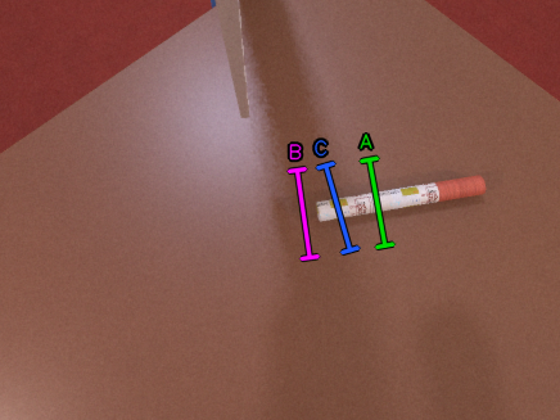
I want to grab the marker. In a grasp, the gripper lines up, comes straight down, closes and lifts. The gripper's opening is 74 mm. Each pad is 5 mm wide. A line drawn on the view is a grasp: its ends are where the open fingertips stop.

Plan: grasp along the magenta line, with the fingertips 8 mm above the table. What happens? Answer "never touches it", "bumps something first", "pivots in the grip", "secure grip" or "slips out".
never touches it
